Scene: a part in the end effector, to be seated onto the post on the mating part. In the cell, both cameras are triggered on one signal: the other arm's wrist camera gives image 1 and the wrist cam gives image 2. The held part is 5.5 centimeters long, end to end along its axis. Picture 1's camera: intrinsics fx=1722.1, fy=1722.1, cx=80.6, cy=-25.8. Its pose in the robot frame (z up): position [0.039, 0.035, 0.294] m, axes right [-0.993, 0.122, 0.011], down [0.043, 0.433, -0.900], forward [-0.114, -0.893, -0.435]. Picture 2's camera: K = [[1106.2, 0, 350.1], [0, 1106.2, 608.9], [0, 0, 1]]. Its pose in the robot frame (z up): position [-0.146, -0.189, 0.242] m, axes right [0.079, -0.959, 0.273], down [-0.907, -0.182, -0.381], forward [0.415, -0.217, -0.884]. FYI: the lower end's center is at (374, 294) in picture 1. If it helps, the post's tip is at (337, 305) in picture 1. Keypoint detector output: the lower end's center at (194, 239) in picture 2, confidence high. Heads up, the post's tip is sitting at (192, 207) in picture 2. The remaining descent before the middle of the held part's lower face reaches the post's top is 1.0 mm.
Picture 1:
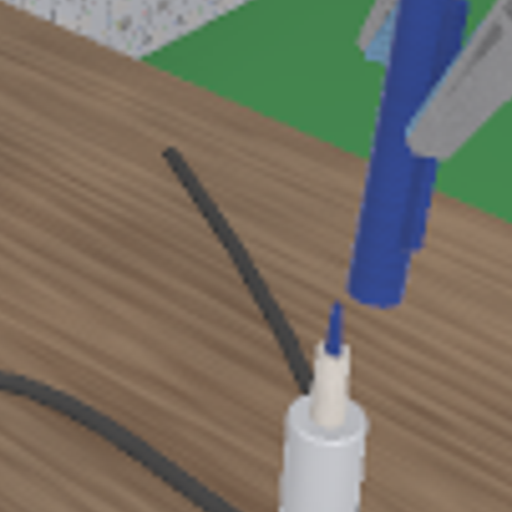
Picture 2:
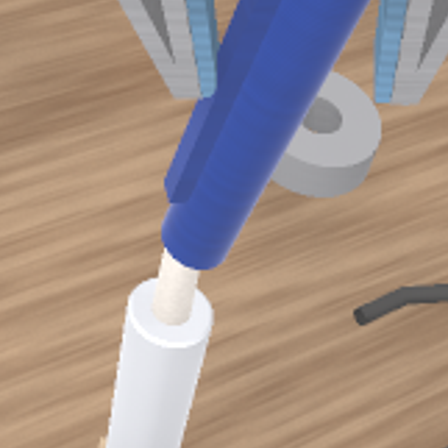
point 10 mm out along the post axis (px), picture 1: (342, 255)
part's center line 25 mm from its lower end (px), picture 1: (400, 156)
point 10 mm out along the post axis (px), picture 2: (203, 154)
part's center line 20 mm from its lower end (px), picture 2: (238, 151)
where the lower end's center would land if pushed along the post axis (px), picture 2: (193, 244)
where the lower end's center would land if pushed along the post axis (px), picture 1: (373, 299)
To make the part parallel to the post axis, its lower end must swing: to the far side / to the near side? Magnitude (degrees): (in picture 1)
10° to the far side
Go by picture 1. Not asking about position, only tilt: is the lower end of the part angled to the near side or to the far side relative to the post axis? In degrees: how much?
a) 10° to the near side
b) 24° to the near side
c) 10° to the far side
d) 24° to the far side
a
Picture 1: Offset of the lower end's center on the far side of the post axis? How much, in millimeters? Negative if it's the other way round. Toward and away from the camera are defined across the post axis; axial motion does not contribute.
3
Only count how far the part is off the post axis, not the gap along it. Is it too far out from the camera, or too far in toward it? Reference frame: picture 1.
Too far out from the camera, 3 mm.
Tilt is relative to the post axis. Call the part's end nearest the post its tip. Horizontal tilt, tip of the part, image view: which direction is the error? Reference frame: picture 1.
Left
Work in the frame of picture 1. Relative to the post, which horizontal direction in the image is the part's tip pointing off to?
Left
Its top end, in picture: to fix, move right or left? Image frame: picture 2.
left
